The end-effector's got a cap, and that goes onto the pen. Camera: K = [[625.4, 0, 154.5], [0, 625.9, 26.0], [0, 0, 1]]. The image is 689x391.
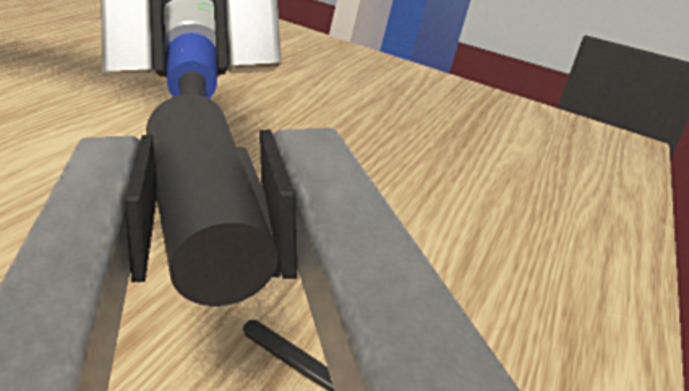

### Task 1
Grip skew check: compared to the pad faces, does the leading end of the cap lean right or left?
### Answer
left
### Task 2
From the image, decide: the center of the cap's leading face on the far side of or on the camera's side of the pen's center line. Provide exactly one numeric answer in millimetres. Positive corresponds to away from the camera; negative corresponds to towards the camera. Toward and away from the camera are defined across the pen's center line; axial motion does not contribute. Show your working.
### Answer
Leading end at (185, 128), pen at (192, 104)
Gap along the axis ≈ 9.8 mm
Pushed straight on, it lands at (185, 105)
Its miss has a component of 1.3 px away from the camera
Scale that way ≈ 3.55 px/mm
Offset = 1.3 / 3.55 = 0.4 mm
So: 0.4
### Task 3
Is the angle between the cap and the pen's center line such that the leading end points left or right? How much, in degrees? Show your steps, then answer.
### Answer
Leading end at (185, 128)
30 mm back along its center line: (211, 219)
If it were straight, that would be at (186, 220)
The difference has a component of 24.9 px right
At about 5.44 px/mm, that's 24.9 / 5.44 = 4.6 mm
Its rear end leans asin(4.6 / 30) = 9° that way, so its leading end points left
So: left, 9 deg
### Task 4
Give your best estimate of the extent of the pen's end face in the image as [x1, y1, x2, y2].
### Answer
[183, 96, 201, 111]
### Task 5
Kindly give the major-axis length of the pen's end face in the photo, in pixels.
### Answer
18 px
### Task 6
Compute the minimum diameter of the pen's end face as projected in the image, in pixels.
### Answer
15 px
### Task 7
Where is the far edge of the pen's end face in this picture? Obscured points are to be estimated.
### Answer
(192, 111)
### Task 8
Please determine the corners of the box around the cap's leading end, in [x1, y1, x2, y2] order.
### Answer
[145, 93, 225, 162]
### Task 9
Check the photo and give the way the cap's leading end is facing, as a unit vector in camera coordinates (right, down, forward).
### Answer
[-0.11, -0.41, 0.91]
